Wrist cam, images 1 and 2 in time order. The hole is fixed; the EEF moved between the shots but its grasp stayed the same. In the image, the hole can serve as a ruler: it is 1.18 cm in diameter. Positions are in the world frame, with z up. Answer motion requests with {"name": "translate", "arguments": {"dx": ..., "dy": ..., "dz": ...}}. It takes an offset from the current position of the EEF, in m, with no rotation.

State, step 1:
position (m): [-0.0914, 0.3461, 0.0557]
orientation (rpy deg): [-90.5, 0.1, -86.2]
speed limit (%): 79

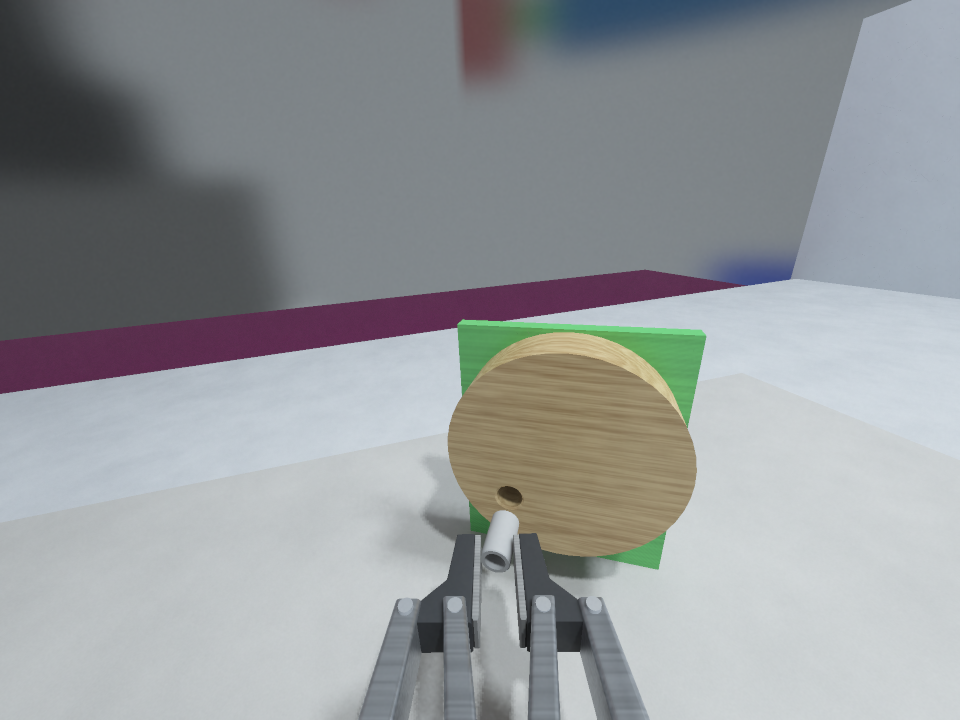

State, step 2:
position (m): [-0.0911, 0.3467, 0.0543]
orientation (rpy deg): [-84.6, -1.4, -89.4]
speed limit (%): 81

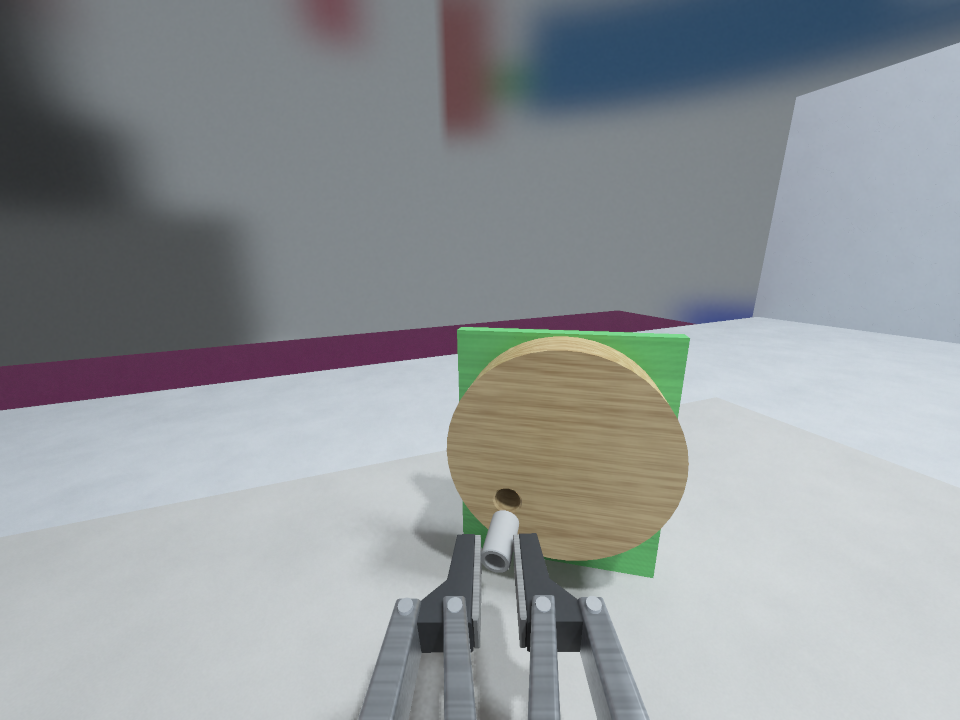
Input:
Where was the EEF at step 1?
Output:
[-0.0914, 0.3461, 0.0557]

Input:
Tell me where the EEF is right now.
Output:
[-0.0911, 0.3467, 0.0543]
